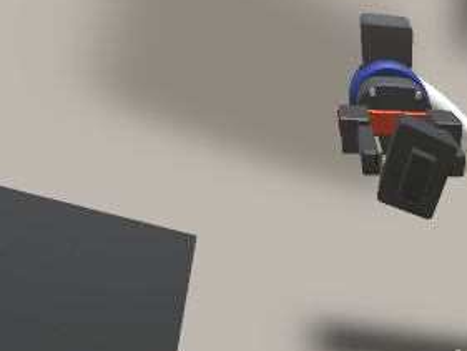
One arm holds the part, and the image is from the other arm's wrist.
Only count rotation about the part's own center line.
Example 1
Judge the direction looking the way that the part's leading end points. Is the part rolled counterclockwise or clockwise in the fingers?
counterclockwise
